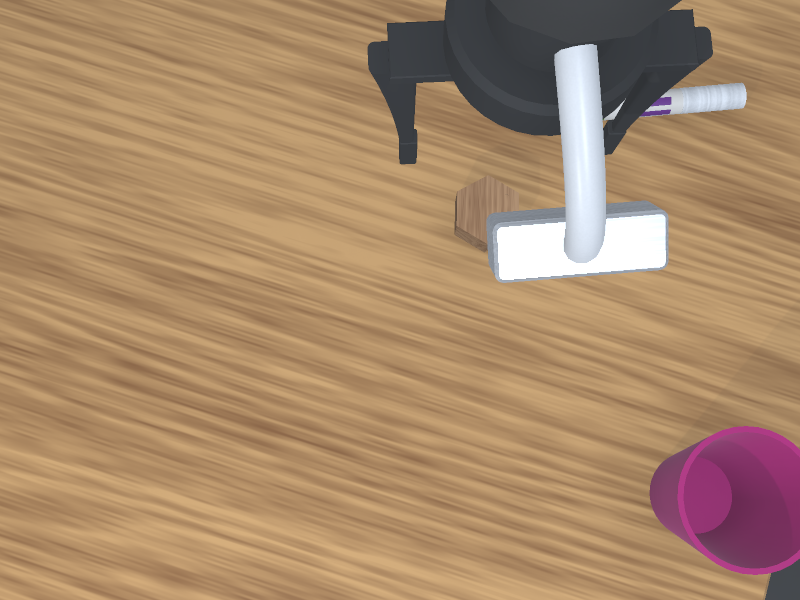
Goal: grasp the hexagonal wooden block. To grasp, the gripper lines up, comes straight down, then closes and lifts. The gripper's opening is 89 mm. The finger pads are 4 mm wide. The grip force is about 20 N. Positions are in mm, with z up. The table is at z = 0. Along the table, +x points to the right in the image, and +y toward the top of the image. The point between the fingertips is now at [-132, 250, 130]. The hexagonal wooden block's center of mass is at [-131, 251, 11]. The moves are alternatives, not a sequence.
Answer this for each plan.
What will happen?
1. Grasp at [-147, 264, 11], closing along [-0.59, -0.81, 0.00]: A finger catches its edge, and pushes it aside.
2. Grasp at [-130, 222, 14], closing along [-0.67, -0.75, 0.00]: A finger catches its edge, and pushes it aside.
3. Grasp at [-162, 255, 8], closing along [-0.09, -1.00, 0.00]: The fingers miss it, and close on air.
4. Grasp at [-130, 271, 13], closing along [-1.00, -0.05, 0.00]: It slips out as the fingers close.
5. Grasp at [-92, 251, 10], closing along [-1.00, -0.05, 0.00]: A finger hits the hexagonal wooden block on the way in.
